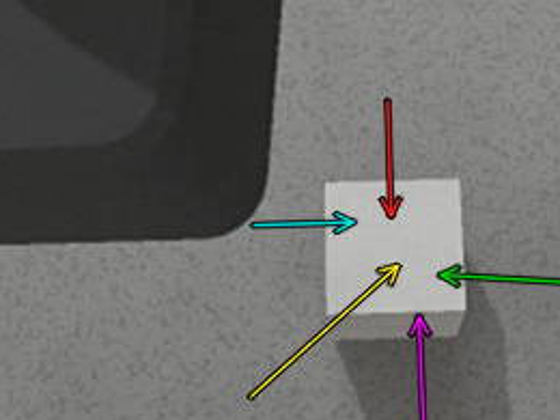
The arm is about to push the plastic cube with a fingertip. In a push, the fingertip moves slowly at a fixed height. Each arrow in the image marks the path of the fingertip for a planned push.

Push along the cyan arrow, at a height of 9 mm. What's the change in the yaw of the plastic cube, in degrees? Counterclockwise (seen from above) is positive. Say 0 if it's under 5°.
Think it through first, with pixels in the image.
The push goes from [253, 225] to [353, 222].
In the image, it goes mostly right.
The center of mass is at [393, 263]. Projected to the push's height, it's at [393, 269].
The push's line passes above the center of mass.
Pushing right, above the center of mass, turns it clockwise.
Answer: -17
